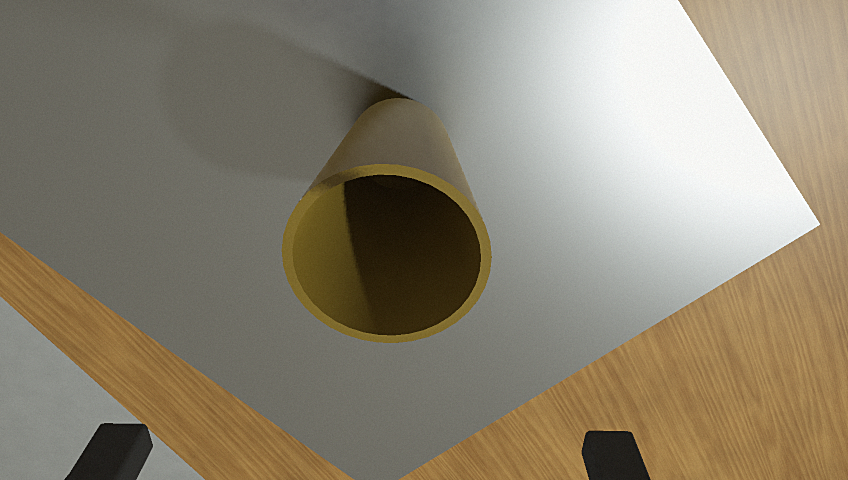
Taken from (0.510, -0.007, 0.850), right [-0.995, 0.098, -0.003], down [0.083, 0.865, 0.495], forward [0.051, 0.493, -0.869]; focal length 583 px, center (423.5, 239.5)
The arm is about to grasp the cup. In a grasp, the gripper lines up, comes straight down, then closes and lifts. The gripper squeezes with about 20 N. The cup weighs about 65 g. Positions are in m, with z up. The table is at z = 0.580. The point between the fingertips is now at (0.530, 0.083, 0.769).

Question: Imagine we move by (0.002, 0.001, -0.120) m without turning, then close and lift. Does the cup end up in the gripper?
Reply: Yes.

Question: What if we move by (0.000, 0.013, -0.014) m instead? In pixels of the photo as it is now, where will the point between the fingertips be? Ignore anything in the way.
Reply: (380, 427)
